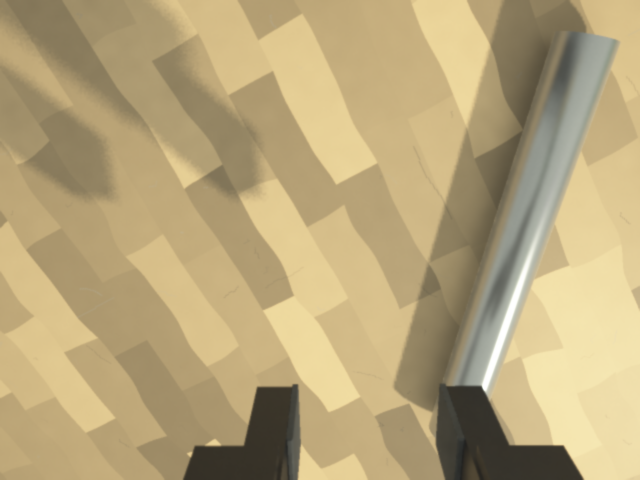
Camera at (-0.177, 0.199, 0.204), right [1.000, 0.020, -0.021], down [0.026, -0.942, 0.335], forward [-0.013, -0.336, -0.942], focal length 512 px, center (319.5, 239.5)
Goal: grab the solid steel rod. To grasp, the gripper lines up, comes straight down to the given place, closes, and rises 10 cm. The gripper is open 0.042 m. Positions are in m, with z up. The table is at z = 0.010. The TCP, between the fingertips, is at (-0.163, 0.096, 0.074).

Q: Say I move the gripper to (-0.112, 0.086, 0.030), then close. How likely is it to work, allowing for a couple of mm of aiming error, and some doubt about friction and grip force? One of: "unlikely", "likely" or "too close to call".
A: unlikely

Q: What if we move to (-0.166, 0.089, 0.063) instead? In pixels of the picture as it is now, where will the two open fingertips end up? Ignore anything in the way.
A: (291, 411) and (417, 410)

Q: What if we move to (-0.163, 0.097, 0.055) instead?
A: (303, 377) and (426, 376)

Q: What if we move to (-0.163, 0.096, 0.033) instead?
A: (306, 344) and (416, 343)
